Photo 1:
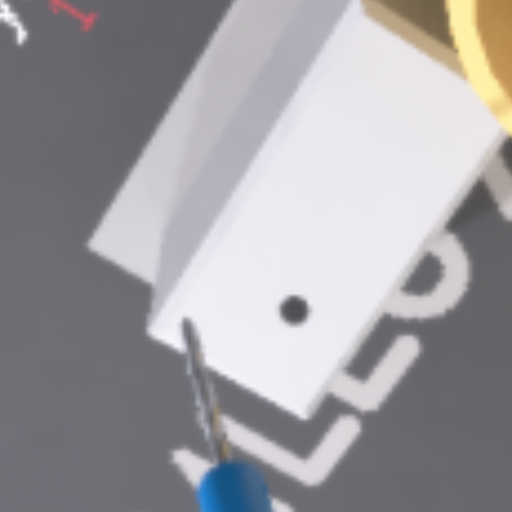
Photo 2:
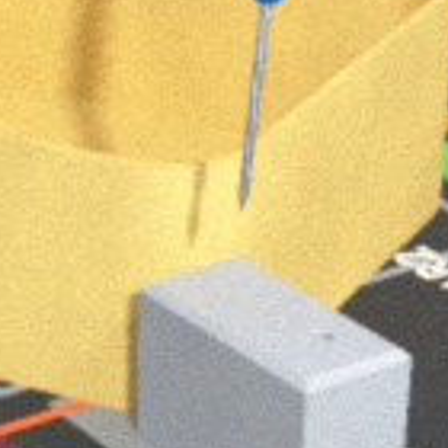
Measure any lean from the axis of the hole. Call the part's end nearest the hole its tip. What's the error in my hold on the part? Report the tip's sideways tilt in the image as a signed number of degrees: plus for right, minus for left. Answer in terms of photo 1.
-10°
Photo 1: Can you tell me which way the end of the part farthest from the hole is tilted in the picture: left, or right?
Right
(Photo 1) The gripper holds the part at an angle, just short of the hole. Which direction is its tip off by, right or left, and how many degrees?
Left, 10 degrees
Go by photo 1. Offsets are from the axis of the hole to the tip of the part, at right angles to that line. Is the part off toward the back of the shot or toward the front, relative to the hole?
Toward the front
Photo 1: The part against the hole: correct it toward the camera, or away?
away
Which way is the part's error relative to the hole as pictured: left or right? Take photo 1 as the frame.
Left
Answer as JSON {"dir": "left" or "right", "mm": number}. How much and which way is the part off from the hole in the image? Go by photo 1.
{"dir": "left", "mm": 13}
